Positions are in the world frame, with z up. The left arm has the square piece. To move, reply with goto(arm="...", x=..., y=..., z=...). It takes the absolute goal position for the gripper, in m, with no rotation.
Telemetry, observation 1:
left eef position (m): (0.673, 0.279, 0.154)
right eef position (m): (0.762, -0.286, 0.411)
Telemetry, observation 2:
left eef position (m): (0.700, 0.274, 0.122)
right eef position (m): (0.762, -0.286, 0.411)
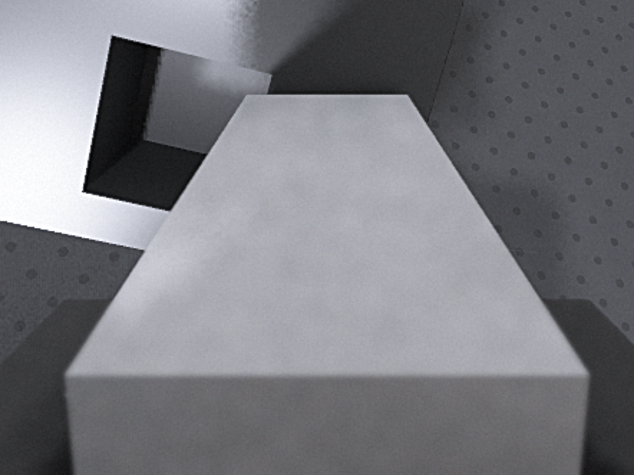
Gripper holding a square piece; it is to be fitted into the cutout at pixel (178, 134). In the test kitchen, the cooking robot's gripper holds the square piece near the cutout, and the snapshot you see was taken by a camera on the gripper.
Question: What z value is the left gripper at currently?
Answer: 0.122
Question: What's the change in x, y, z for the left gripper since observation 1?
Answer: (0.027, -0.005, -0.032)
